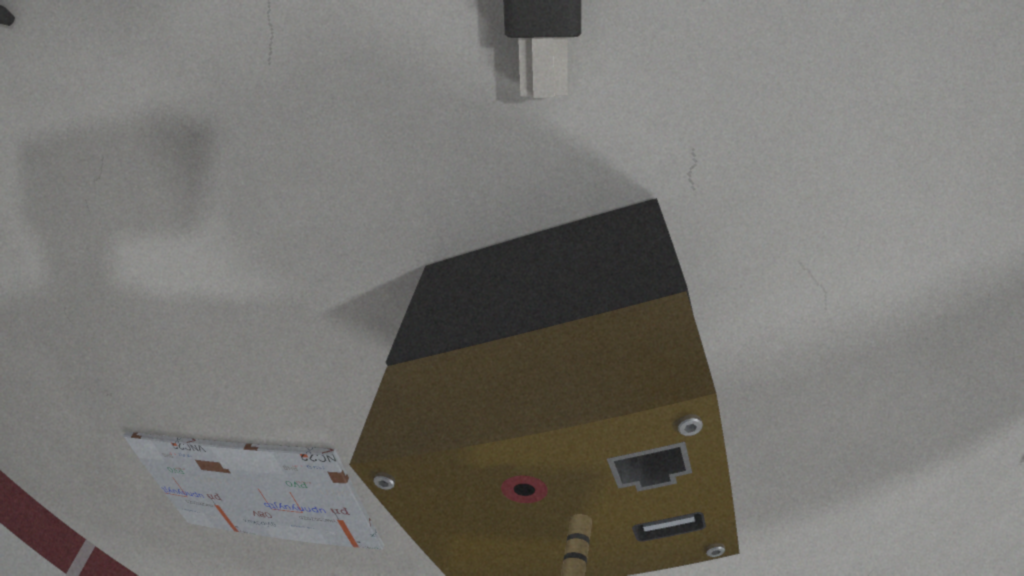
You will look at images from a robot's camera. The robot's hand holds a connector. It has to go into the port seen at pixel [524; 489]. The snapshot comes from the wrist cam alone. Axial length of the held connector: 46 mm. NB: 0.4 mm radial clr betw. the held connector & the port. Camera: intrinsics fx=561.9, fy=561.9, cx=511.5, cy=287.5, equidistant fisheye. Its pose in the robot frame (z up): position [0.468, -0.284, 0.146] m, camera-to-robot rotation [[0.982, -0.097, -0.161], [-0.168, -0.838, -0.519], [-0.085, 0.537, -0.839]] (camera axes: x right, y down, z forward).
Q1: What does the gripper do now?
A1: Tilt the connector's tail end 6.5° right, pivoting on its tip. Shift the connector 10 mm left and 13 mm farther from the camera. Then guide it straight in.
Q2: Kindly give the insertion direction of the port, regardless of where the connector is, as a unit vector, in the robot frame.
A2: [0.00, 0.00, -1.00]
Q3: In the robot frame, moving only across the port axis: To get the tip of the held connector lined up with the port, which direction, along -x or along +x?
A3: -x
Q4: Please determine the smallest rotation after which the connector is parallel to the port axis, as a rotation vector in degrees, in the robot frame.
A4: [1, 6, 0]
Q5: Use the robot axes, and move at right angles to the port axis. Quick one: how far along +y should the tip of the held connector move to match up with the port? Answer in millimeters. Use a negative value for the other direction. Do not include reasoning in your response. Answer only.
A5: -12
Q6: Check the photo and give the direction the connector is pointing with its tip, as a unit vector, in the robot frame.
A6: [0.11, -0.02, -0.99]
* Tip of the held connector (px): (581, 517)
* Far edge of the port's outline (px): (524, 496)
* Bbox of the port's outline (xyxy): [513, 483, 535, 496]
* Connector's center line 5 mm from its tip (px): (577, 543)
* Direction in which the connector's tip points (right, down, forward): [0.20, -0.53, 0.83]
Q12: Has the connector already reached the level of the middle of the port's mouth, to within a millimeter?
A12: No
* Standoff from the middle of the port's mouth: 15 mm
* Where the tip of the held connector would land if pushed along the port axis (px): (581, 447)
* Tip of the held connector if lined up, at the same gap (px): (518, 555)
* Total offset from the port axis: 17 mm
